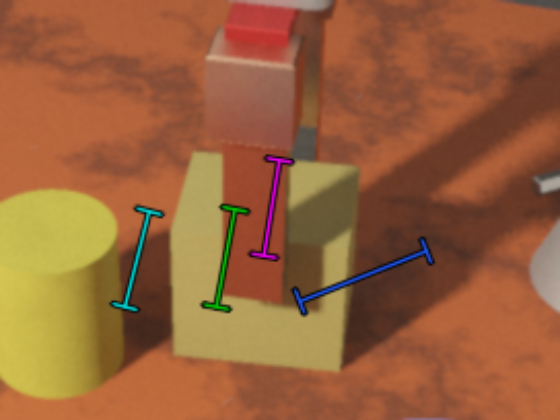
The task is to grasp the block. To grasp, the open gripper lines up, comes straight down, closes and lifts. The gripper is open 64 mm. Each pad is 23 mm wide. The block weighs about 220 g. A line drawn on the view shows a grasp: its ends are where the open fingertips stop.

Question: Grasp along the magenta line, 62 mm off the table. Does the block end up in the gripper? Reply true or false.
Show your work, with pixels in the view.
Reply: Open fingertips: (263, 255) and (279, 160)
Way in: clear.
The fingers overlap it by 3 mm from their tips.
Width at the pads: 54 mm
Once gripped, the pads press on it head-on.
Weight: about 220 g
Center of mass: (266, 261), 2 mm horizontally from the middle of where it's gripped
The pads can hold that.
Answer: true
